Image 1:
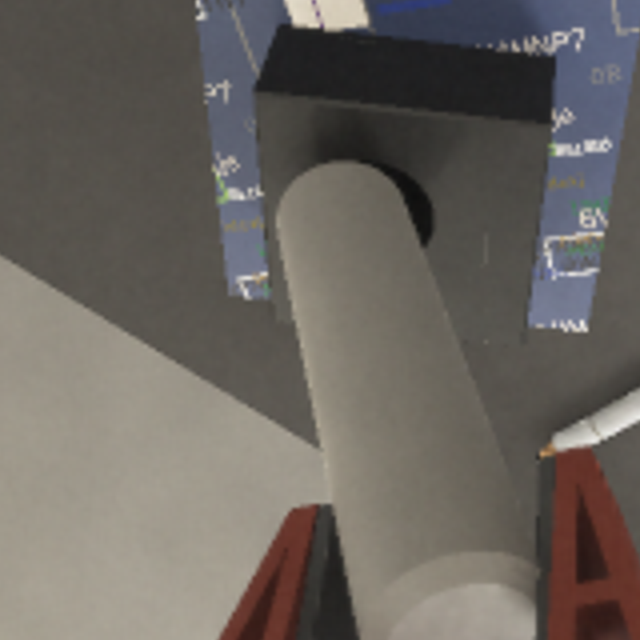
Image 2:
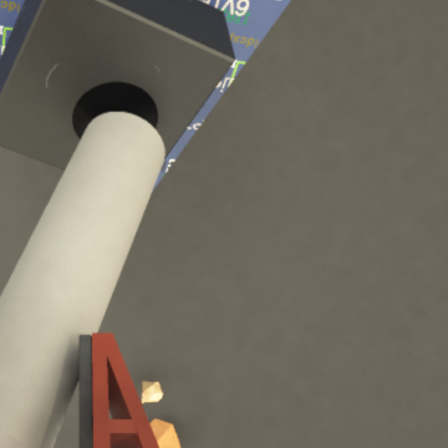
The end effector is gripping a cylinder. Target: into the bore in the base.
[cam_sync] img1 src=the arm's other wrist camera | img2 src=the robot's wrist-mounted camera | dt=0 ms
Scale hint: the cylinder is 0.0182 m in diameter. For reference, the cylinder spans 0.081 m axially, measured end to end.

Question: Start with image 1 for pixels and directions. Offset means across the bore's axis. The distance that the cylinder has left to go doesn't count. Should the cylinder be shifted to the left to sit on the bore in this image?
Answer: No
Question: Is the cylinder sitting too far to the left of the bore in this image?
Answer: Yes
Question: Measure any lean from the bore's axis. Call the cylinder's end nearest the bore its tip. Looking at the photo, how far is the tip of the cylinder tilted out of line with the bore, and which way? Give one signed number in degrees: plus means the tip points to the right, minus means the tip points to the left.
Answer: -14°
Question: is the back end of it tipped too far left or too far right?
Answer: right
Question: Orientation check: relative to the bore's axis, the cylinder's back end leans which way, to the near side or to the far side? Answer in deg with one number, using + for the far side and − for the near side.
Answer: -11
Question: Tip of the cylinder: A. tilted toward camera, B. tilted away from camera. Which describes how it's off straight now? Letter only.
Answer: B
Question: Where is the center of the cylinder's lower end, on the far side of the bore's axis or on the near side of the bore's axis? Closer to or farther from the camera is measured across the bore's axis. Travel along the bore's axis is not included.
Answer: near side
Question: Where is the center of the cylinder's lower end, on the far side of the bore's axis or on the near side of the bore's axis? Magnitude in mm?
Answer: 1 mm to the near side
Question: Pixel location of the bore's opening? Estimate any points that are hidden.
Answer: (370, 216)
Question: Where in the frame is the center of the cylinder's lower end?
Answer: (340, 214)
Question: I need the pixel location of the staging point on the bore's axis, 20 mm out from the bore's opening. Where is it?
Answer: (350, 304)
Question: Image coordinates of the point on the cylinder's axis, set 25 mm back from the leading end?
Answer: (368, 308)
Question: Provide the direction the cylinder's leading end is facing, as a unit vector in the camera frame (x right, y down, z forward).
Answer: [-0.28, -0.62, 0.73]
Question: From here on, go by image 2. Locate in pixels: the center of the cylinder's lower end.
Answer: (126, 142)
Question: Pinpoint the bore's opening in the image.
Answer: (115, 119)
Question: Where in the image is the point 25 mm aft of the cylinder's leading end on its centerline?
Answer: (92, 218)
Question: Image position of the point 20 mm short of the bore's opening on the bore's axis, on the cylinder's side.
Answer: (118, 180)
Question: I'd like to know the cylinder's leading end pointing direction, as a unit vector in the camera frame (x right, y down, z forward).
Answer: [0.31, -0.74, 0.59]
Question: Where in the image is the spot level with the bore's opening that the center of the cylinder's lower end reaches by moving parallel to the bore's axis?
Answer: (125, 132)
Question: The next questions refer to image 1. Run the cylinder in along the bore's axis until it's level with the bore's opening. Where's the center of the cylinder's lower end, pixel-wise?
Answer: (344, 201)
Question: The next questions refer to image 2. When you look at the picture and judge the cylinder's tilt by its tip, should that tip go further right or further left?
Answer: The tip should go further left.
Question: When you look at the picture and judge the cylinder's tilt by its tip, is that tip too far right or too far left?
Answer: The tip is too far right.
